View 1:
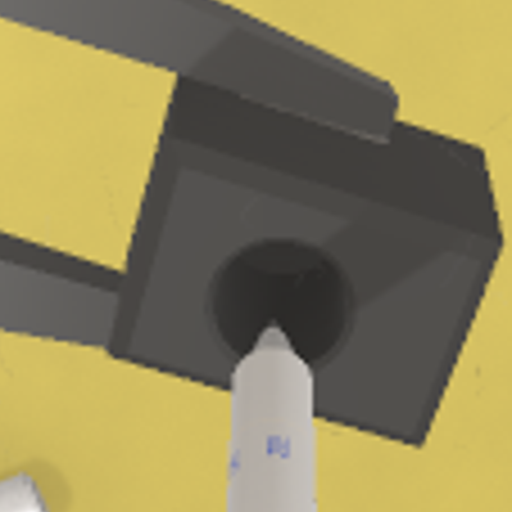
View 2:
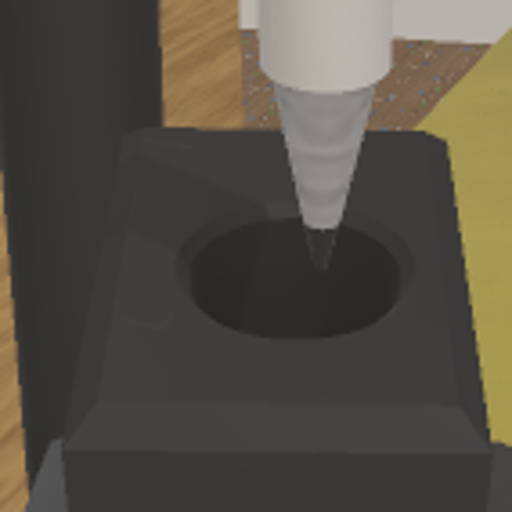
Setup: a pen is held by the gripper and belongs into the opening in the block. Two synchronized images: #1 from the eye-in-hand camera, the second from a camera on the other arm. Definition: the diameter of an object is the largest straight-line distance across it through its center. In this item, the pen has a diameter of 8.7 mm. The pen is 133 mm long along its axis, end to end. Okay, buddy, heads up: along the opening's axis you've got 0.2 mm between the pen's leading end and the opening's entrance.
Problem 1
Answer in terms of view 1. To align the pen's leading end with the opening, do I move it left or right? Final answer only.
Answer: right
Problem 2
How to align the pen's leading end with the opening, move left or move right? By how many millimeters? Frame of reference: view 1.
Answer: right, 1 mm
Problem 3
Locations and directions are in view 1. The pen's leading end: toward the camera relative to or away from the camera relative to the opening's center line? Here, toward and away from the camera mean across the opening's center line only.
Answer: away
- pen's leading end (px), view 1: (273, 323)
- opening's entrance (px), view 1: (280, 310)
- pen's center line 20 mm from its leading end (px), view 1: (272, 400)
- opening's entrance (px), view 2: (295, 266)
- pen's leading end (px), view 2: (320, 267)
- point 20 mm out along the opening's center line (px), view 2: (298, 8)
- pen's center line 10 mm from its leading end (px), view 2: (323, 144)
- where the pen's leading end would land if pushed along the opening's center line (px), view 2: (320, 269)
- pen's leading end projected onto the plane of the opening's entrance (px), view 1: (273, 323)
